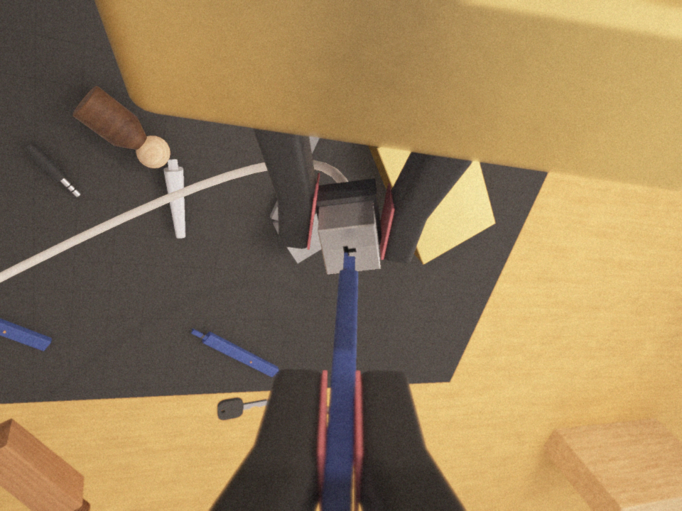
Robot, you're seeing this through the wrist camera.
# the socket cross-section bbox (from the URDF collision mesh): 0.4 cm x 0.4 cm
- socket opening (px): [349, 250]
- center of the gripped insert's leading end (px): [349, 257]
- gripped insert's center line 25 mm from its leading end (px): [347, 309]
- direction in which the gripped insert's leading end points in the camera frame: [0.04, -0.54, 0.84]
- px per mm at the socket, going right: 3.1
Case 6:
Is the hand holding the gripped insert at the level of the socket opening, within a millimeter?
no
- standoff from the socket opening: 6 mm
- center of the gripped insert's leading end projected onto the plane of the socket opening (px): [349, 246]
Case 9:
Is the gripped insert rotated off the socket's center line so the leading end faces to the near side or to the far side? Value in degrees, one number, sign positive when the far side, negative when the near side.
3
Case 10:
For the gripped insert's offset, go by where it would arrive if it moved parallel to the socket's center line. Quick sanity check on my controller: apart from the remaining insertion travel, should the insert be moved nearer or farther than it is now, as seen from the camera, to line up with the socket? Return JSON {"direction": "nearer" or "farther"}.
{"direction": "farther"}
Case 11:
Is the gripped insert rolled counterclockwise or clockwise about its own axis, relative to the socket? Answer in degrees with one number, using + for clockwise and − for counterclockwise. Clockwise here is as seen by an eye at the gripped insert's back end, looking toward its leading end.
9
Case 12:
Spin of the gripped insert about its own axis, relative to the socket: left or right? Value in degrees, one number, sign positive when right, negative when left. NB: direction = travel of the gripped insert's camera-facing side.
9
